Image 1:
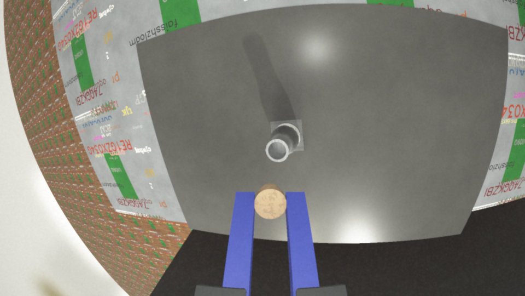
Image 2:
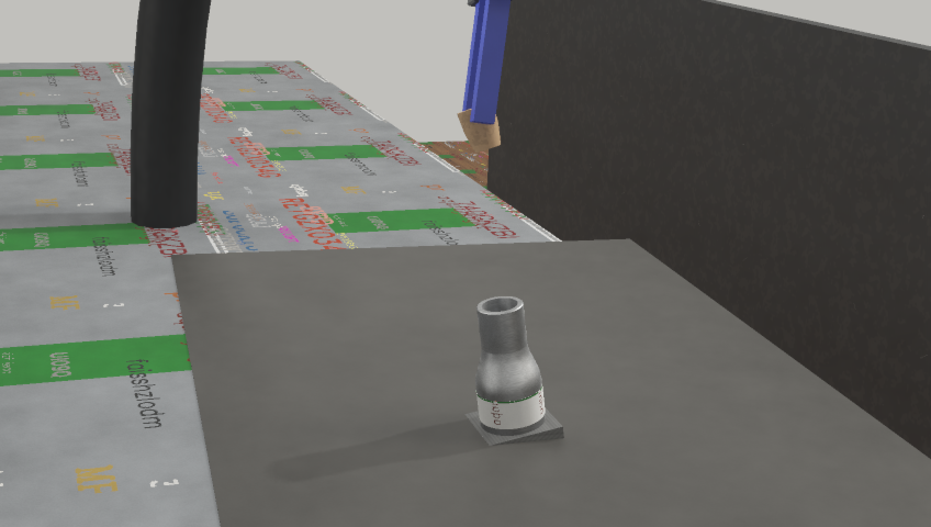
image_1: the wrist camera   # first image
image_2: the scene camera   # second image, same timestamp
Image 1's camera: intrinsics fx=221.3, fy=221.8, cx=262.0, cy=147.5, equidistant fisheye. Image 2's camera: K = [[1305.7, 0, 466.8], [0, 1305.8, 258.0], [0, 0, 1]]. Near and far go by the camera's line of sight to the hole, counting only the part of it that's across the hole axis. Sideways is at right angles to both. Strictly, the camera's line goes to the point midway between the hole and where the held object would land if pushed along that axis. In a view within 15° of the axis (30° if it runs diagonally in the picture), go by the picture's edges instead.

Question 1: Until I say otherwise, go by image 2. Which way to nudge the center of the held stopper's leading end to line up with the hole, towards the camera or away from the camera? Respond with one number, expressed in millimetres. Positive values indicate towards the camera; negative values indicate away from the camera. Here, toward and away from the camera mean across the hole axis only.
12.4

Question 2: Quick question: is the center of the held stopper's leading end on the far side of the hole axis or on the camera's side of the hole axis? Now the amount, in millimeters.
Far side, 12.4 mm

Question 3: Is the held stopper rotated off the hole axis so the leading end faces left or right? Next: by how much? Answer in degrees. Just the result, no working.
Right, 12°

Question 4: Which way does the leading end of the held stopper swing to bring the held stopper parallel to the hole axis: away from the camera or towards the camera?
Away

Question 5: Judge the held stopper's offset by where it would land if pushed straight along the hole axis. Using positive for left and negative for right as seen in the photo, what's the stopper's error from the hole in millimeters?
-3.1 mm

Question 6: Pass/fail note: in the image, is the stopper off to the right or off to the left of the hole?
Off to the right
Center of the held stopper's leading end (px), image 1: (269, 192)
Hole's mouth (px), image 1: (277, 150)
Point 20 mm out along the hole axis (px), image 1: (273, 156)
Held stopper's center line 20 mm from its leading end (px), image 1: (270, 203)
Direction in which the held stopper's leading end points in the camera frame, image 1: [0.02, -0.12, 0.99]
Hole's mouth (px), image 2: (499, 304)
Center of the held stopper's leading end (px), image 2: (488, 148)
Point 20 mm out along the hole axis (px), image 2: (495, 269)
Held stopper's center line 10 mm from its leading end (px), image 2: (482, 130)
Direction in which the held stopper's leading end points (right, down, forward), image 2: [0.31, 0.94, 0.13]
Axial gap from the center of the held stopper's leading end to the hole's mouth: 83.0 mm
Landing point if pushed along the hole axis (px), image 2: (504, 295)
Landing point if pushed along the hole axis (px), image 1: (288, 156)
